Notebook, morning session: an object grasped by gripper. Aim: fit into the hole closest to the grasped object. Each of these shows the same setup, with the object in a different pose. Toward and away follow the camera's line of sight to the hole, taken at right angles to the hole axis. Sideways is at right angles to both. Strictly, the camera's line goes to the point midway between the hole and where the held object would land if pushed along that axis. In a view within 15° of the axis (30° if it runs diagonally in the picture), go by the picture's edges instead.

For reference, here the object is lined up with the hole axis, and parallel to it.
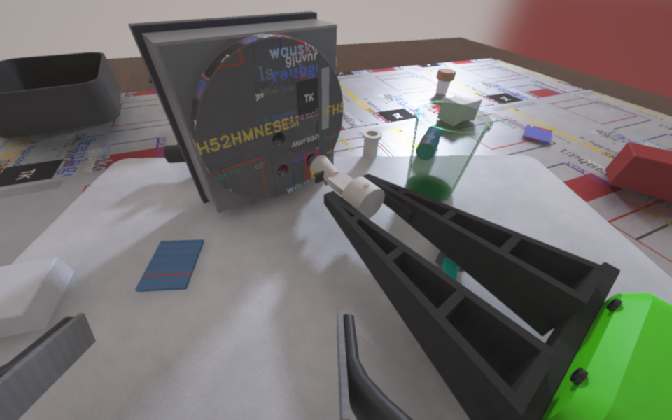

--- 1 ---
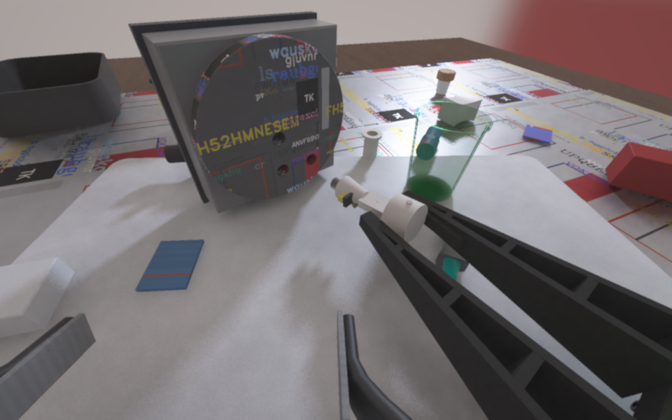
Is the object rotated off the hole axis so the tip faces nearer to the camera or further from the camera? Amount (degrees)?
0°

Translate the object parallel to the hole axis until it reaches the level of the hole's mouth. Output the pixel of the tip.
(307, 161)

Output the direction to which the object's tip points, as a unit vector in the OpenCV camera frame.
[-0.71, -0.42, 0.56]

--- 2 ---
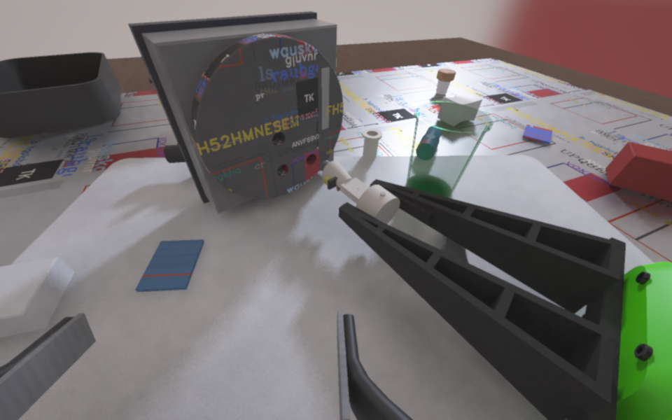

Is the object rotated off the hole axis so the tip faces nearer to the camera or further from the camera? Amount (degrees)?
Nearer, 2°

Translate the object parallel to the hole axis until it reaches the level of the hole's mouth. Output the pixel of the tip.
(314, 158)

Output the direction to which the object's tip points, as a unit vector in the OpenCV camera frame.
[-0.63, -0.56, 0.53]

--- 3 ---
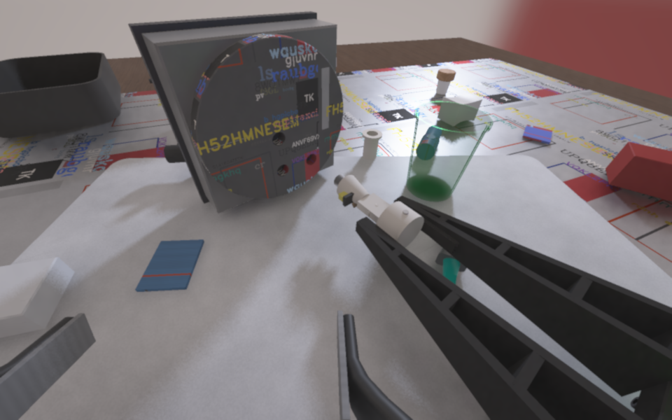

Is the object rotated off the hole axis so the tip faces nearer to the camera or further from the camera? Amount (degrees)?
0°

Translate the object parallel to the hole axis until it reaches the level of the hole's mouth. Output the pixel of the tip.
(311, 159)

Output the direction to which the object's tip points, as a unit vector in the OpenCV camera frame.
[-0.62, -0.54, 0.56]
